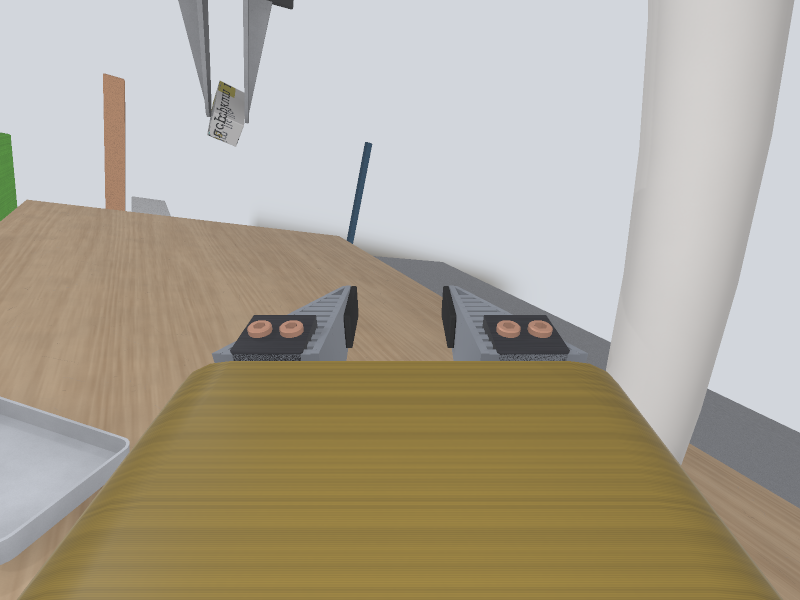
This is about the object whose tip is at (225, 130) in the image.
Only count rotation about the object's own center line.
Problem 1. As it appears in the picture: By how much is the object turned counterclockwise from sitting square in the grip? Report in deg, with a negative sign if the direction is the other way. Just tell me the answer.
-18
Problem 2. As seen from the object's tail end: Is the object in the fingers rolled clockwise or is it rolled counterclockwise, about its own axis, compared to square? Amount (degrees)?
18 degrees counterclockwise
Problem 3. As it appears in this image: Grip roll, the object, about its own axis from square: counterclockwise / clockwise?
clockwise
